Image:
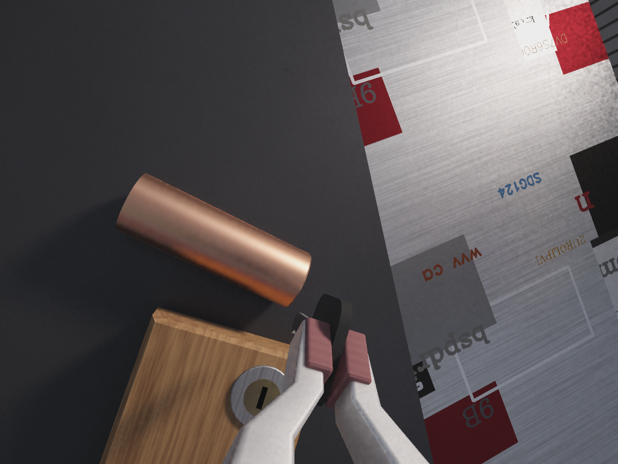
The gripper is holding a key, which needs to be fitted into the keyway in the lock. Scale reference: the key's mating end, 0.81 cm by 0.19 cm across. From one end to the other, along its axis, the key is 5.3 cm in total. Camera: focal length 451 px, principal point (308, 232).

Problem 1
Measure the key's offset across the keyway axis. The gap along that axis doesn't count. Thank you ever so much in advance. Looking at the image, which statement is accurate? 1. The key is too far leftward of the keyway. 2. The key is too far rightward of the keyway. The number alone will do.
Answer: 2
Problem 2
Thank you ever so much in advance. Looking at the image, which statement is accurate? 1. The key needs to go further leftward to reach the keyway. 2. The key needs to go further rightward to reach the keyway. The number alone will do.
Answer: 1
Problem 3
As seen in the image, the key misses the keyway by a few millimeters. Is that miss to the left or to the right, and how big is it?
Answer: To the right, 9.3 mm
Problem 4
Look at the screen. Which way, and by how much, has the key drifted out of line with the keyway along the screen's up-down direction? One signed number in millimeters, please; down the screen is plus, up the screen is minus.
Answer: -30.4 mm
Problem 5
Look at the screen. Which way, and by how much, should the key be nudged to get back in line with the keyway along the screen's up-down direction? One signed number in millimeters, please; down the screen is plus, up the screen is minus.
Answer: +30.4 mm
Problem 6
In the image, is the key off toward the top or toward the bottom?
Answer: Top
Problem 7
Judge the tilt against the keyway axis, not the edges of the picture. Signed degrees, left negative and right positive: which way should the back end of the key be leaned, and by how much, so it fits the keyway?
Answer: +2°
